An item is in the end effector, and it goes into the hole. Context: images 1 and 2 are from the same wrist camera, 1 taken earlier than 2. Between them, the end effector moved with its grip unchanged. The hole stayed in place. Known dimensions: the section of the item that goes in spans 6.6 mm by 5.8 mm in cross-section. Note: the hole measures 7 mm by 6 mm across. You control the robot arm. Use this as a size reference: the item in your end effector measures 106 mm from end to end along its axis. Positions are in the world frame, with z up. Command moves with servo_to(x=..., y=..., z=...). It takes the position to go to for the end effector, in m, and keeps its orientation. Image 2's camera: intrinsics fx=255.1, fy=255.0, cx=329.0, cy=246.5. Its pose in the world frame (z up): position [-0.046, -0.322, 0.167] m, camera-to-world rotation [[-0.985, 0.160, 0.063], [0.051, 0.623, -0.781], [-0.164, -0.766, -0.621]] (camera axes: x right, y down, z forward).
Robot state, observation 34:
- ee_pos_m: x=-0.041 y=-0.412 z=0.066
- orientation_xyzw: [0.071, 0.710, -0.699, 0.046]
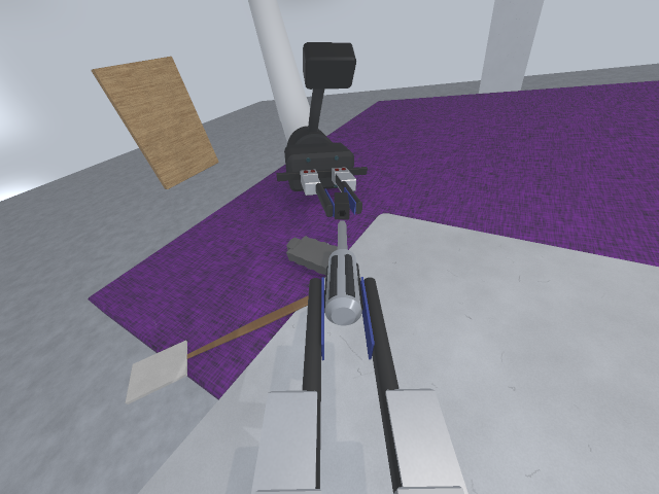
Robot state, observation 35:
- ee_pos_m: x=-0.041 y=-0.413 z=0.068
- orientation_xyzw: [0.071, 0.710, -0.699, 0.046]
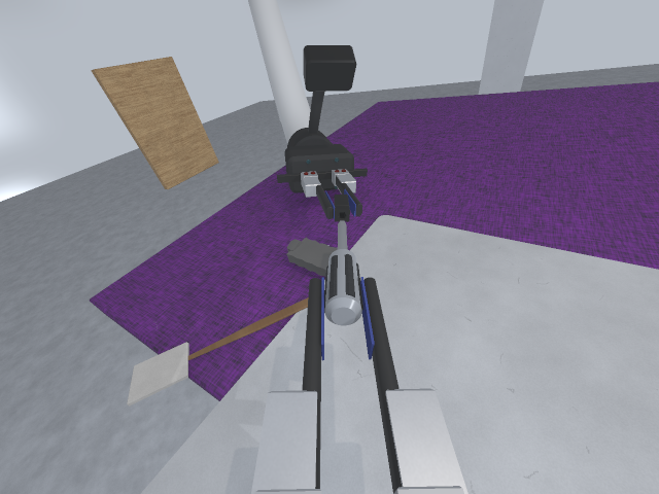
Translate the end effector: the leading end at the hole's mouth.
servo_to(x=-0.042, y=-0.432, z=0.063)
